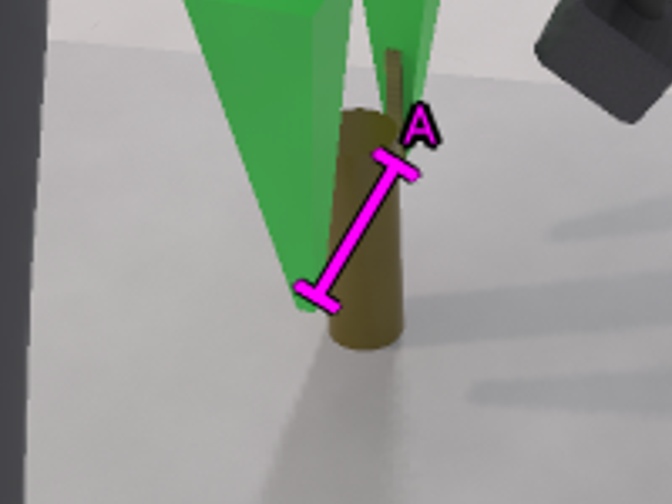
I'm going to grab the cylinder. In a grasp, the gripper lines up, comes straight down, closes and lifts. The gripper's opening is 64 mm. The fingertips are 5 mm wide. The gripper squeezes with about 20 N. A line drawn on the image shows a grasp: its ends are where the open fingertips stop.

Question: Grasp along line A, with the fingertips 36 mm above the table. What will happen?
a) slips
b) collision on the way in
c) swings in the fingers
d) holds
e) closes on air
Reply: d
